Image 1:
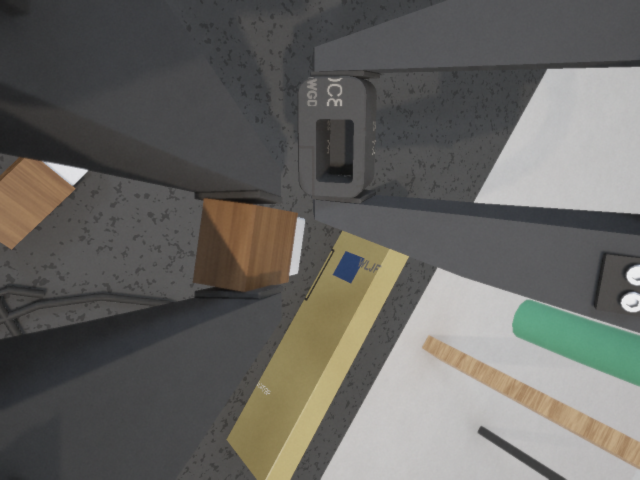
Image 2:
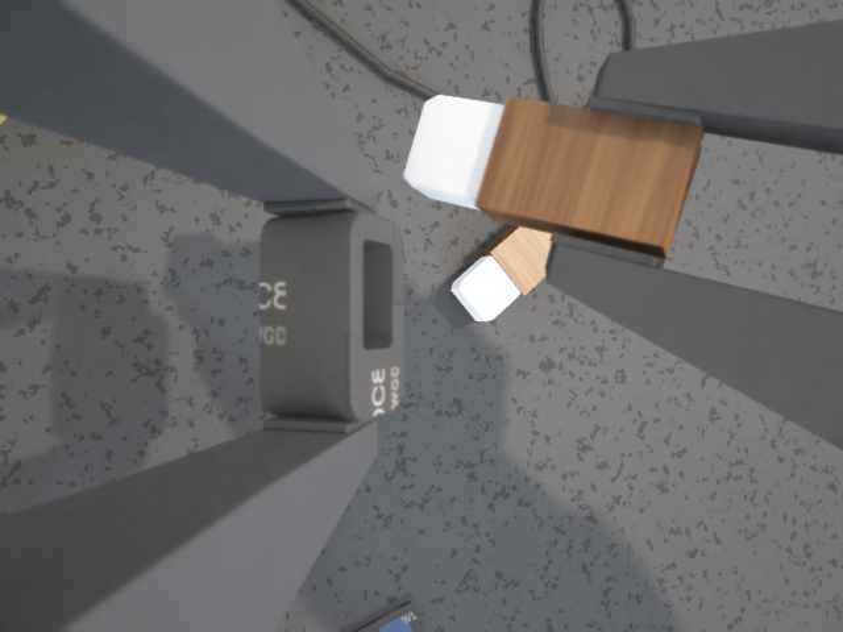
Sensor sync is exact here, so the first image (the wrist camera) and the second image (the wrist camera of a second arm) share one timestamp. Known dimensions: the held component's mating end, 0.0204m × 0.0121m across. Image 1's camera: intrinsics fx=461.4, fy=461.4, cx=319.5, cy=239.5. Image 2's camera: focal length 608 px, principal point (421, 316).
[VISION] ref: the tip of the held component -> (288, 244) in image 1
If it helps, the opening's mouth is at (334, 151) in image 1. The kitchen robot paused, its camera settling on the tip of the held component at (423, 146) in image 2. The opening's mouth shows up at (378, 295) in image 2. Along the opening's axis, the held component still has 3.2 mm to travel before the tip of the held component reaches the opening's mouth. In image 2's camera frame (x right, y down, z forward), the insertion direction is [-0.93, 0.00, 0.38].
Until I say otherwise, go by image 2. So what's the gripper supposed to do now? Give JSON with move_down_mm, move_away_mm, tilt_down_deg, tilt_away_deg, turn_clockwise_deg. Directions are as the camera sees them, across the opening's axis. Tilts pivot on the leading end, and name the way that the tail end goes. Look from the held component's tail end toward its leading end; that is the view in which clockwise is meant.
{"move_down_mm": 30.7, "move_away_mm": -22.4, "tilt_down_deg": -16, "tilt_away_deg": 6, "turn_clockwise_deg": -4}
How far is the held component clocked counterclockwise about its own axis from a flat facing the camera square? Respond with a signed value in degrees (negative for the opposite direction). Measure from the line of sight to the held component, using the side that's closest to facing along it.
-14
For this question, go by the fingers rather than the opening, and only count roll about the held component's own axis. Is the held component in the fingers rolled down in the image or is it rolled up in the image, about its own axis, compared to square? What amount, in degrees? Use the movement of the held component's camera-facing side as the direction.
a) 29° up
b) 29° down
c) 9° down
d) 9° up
d
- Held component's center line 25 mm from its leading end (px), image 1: (265, 244)
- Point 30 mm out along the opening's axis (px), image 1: (308, 161)
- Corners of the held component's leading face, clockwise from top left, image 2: (425, 100), (443, 117), (421, 189), (402, 177)
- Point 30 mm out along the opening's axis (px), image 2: (524, 293)
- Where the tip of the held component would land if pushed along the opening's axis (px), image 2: (410, 148)
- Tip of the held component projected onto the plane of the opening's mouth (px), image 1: (290, 241)
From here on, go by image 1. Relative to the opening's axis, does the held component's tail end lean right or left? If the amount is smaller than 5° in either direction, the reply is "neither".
neither
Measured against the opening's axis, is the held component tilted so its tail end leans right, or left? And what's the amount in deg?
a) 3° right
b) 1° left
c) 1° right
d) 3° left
a
